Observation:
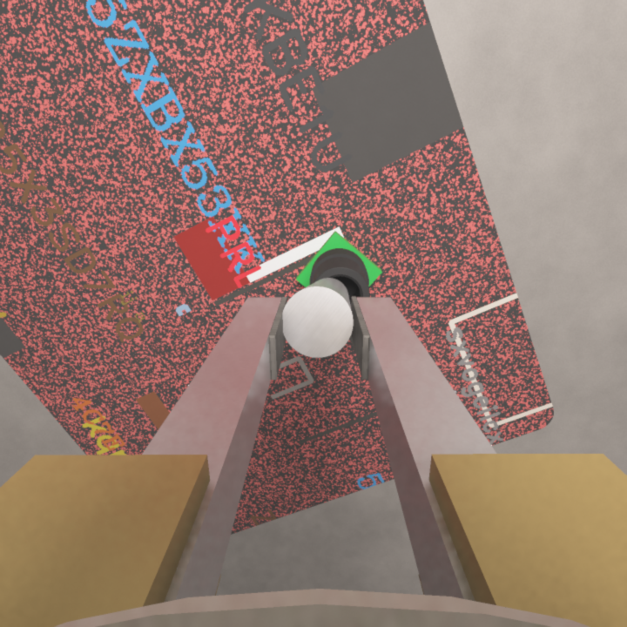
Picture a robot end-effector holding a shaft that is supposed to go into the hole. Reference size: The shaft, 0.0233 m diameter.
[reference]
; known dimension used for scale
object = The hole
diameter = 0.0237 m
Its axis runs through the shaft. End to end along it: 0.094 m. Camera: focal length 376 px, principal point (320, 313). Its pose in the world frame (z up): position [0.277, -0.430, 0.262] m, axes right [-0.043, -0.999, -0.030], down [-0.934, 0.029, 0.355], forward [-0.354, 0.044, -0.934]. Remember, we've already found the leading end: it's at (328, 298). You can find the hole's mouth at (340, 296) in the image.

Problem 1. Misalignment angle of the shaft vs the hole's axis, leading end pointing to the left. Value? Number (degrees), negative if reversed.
-1

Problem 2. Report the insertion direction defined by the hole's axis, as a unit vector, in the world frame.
[0.00, 0.00, -1.00]

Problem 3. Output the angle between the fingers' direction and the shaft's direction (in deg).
11 deg

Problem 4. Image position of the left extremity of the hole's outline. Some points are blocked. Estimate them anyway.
(319, 297)

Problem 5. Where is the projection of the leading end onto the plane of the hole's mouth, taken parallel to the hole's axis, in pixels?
(328, 296)

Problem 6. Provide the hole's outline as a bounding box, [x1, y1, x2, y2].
[319, 276, 360, 315]

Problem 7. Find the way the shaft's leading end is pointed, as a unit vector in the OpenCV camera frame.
[0.06, -0.12, 0.99]

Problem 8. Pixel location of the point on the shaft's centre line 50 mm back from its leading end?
(323, 307)

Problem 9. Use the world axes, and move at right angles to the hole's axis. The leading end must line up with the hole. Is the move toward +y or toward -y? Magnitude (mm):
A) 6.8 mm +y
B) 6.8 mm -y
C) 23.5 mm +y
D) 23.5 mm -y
B

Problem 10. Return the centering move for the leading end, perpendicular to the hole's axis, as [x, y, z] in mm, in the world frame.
[-0.3, -6.8, 0.0]

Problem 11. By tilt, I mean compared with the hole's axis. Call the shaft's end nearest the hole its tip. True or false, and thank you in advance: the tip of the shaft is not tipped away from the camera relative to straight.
False

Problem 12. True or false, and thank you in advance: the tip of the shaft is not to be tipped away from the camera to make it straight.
True

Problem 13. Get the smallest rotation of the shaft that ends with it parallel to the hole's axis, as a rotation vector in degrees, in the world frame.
[1, -14, 0]

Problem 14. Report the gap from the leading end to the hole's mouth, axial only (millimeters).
2.9 mm

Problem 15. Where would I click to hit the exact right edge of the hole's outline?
(360, 296)
